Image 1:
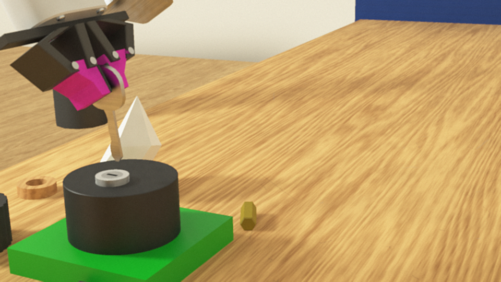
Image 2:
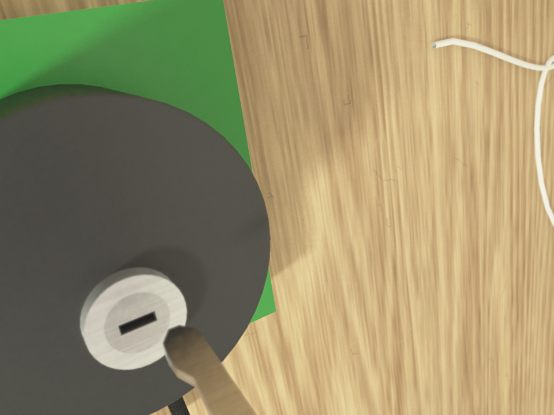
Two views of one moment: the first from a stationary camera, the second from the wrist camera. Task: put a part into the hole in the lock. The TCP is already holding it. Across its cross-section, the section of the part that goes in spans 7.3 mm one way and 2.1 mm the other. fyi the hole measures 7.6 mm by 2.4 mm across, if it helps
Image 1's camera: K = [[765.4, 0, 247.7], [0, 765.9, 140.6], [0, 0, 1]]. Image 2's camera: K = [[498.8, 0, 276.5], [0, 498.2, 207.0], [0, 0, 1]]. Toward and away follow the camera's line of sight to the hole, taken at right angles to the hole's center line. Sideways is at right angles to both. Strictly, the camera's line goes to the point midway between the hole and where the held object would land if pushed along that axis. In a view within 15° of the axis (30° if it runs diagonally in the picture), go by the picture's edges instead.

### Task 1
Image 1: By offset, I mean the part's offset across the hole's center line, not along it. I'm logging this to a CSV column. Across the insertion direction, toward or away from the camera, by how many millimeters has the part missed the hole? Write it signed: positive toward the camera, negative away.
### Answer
2.1
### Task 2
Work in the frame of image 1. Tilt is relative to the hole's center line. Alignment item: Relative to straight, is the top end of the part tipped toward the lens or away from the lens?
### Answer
The top end is tipped 7.2° toward the lens.
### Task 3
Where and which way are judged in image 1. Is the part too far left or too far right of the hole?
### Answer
right
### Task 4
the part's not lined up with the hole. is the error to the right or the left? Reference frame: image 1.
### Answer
to the right
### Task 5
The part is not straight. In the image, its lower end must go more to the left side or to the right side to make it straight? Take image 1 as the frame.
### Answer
left
